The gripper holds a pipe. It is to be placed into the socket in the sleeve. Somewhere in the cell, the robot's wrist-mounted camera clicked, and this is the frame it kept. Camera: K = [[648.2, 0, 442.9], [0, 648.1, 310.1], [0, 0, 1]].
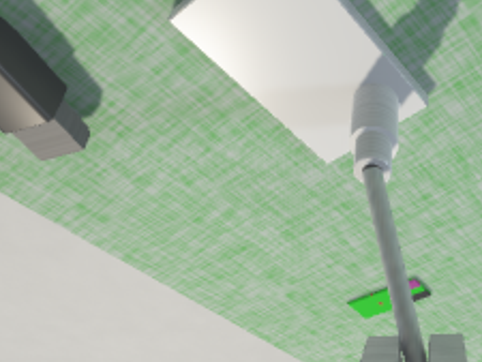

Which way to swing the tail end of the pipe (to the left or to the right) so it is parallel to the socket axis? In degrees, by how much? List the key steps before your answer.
Tip at (372, 173)
50 mm back along its center line: (405, 316)
If it were straight, that would be at (365, 300)
The difference has a component of 41.7 px to the right
At about 3.51 px/mm, that's 41.7 / 3.51 = 11.9 mm
Its tail end leans asin(11.9 / 50) = 14° that way, so its tip points to the left
Answer: 14° left
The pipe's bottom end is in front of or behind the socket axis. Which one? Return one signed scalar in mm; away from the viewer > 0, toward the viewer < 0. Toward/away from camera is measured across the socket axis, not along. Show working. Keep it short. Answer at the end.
Tip at (372, 173), socket at (372, 172)
Gap along the axis ≈ 1.2 mm
Pushed straight in, it lands at (372, 170)
Its miss has a component of 1.6 px toward the viewer
Scale that way ≈ 2.3 px/mm
Offset = 1.6 / 2.3 = 0.7 mm
Answer: -0.7
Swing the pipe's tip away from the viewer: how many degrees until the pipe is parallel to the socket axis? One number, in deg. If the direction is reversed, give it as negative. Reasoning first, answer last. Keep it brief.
If it were straight, the pipe would be seen about 44° from end-on
It's seen about 58° from end-on
Its tail end leans 58 - 44 = 14° away from the viewer, so its tip points toward the viewer
Answer: 14
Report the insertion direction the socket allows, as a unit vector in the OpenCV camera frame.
[-0.03, -0.82, 0.57]
